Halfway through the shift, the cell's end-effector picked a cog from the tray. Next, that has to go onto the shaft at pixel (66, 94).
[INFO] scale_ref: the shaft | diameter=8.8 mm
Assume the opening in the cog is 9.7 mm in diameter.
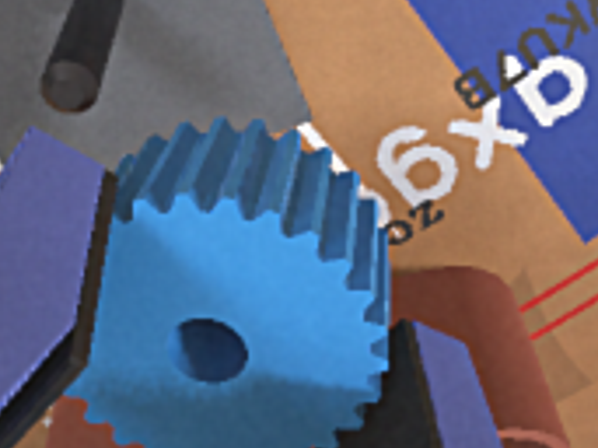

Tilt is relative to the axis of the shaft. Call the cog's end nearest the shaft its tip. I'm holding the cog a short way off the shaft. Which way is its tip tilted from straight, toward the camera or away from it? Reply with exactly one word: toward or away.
away
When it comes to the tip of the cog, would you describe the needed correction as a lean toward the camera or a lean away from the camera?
Toward
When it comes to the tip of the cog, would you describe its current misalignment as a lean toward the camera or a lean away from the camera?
Away
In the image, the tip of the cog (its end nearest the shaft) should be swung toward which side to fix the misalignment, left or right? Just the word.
left
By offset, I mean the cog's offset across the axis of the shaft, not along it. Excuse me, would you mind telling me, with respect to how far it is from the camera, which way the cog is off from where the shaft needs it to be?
Too far from the camera
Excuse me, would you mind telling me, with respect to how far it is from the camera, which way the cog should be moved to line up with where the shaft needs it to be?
Nearer the camera
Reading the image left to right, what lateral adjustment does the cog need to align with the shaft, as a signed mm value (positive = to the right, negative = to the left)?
-27.4 mm
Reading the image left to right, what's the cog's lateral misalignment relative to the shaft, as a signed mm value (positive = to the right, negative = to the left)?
+27.4 mm
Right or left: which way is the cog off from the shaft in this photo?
It's off to the right.
